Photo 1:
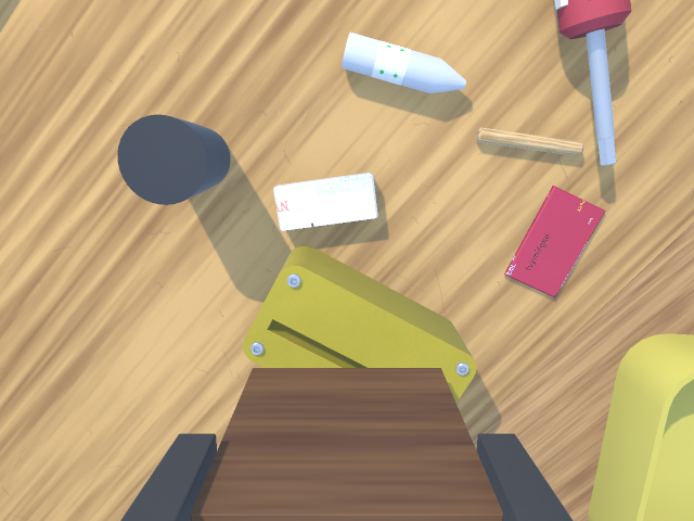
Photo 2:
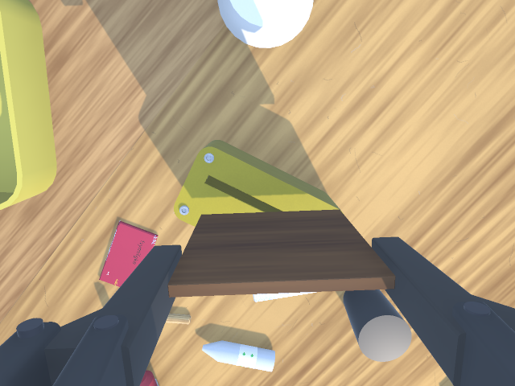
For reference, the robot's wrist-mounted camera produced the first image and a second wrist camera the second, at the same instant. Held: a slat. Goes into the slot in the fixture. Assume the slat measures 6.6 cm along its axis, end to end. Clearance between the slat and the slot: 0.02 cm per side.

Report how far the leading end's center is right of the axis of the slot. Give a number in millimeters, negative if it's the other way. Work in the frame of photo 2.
1.1
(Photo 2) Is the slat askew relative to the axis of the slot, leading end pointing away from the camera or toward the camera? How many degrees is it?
0°
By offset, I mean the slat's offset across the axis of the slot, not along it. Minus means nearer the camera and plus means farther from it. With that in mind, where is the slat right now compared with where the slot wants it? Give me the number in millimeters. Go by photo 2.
+1.4 mm
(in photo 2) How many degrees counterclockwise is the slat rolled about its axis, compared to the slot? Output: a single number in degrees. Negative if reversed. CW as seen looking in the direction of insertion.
29
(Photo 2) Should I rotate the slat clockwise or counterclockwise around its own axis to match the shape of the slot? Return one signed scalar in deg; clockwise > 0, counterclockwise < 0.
29
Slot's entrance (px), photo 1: (350,365)
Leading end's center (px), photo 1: (346,373)
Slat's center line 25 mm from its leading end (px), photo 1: (346,413)
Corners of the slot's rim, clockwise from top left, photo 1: (272,319), (430,400), (424,409), (267,330)
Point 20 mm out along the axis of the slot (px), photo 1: (351,394)
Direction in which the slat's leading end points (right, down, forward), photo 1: [0.00, -0.23, 0.97]
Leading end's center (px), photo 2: (270,215)
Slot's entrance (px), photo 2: (267,208)
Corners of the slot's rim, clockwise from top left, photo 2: (208,175), (326,232), (322,240), (204,183)
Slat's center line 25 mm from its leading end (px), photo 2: (273,235)
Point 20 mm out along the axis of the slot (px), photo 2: (268,221)
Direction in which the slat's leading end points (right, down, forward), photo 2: [-0.01, -0.24, 0.97]
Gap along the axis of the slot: 8.1 mm
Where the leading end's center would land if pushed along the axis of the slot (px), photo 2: (269,210)
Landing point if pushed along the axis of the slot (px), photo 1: (346,362)
